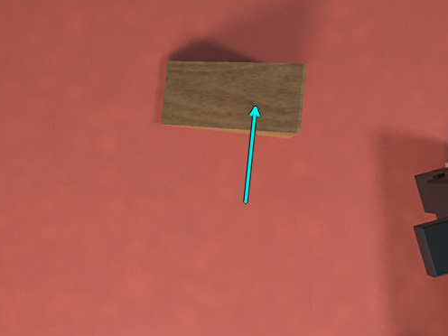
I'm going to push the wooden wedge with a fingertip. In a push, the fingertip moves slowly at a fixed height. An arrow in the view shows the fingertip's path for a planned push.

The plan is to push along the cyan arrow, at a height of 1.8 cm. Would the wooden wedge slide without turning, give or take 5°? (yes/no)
no
